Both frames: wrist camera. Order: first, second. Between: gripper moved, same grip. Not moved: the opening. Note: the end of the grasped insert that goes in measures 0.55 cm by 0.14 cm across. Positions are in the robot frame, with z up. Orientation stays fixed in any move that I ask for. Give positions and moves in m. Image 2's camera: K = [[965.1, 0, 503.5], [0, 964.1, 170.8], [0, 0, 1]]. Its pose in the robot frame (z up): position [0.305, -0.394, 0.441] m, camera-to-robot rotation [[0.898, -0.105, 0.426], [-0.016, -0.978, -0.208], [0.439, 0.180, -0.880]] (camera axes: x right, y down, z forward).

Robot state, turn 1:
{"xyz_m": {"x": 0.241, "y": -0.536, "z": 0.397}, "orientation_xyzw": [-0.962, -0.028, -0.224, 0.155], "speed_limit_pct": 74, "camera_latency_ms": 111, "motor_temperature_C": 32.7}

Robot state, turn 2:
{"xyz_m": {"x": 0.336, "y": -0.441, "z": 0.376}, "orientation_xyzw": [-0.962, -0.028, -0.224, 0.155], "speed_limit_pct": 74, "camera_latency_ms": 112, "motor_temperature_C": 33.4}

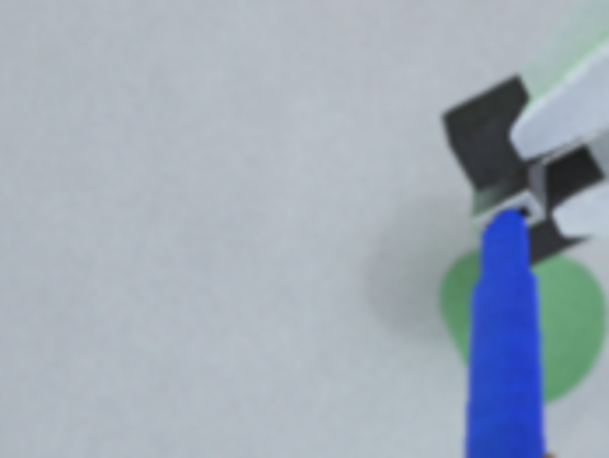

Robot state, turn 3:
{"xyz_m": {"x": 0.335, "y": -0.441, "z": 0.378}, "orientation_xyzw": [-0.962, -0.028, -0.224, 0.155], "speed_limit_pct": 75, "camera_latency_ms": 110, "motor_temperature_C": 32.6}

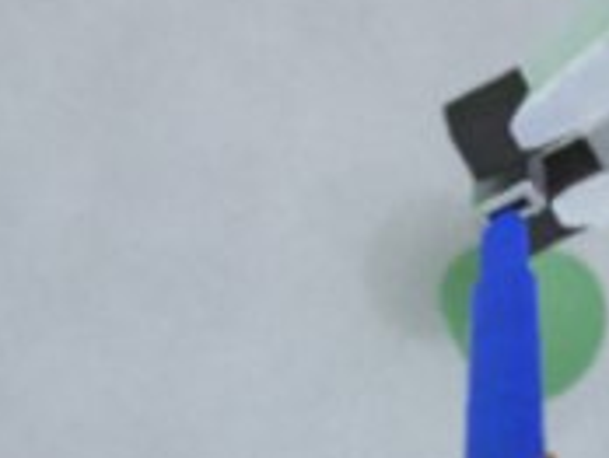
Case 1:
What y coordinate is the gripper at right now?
-0.441 m

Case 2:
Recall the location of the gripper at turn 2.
{"x": 0.336, "y": -0.441, "z": 0.376}
